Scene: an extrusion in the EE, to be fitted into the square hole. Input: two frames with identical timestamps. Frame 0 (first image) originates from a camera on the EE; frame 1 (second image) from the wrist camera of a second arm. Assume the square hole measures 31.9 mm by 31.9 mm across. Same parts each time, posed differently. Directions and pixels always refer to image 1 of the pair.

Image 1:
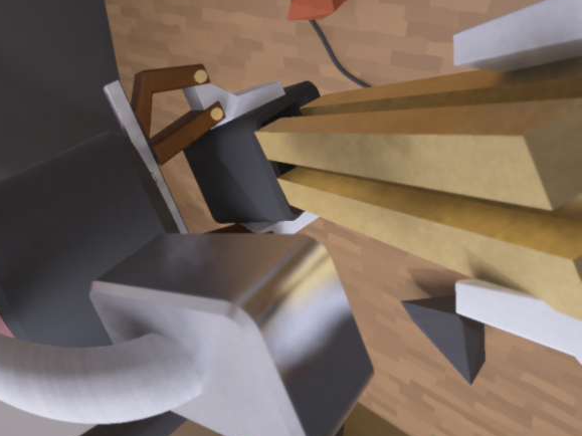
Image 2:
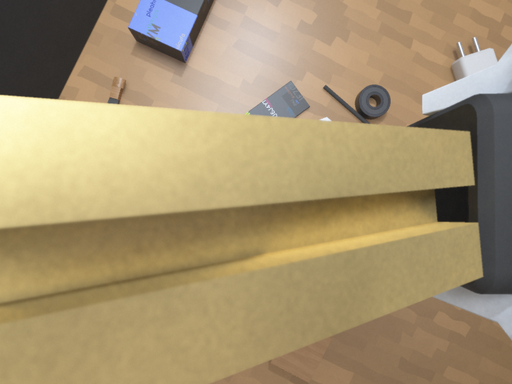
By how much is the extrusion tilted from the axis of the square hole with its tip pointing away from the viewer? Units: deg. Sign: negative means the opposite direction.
32

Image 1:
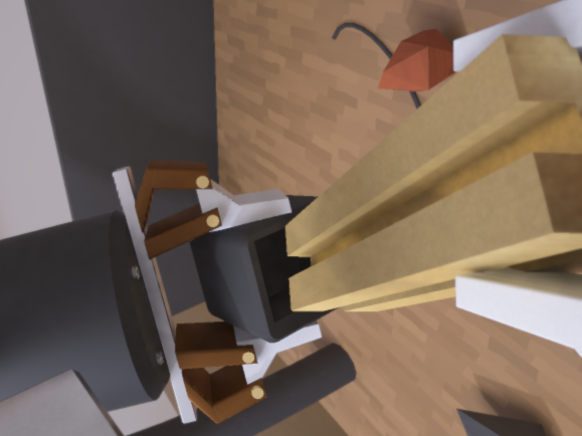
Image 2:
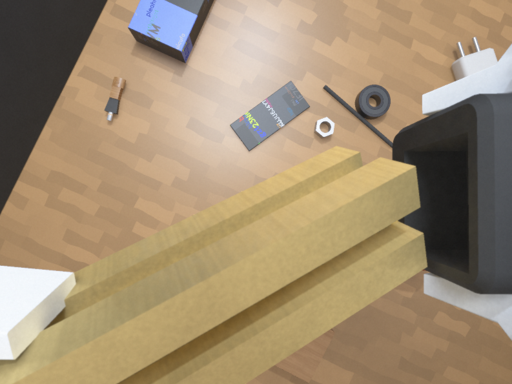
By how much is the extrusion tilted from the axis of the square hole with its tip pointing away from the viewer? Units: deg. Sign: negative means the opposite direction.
26
